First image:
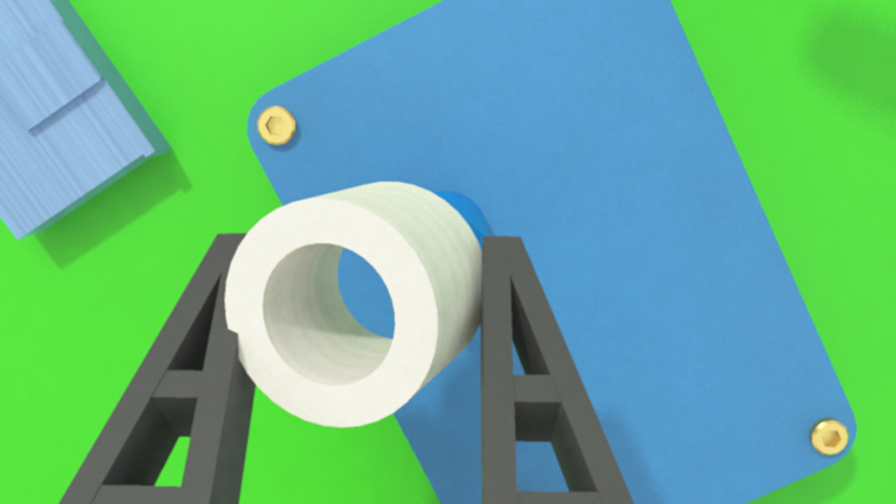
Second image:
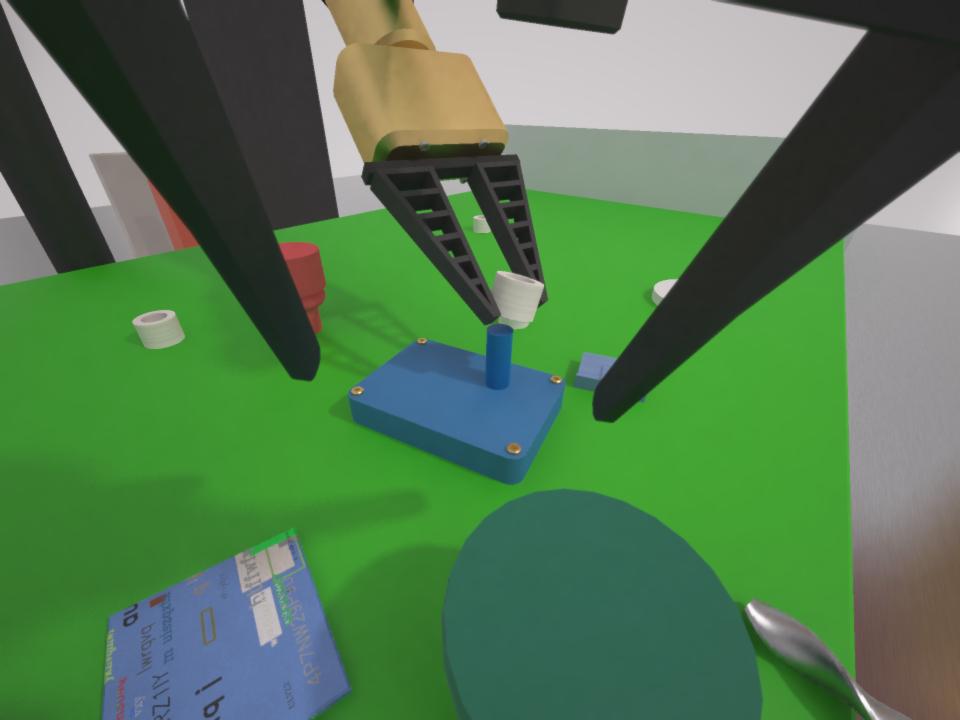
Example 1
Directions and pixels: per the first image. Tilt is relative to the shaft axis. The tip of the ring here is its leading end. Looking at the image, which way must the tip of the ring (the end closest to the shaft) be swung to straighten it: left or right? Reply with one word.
left
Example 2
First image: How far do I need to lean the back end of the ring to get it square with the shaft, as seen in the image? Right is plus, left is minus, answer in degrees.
18°
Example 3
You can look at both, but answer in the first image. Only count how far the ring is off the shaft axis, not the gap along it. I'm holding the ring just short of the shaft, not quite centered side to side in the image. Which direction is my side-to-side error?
Leftward.
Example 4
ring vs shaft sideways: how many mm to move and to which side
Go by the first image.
6 mm, right
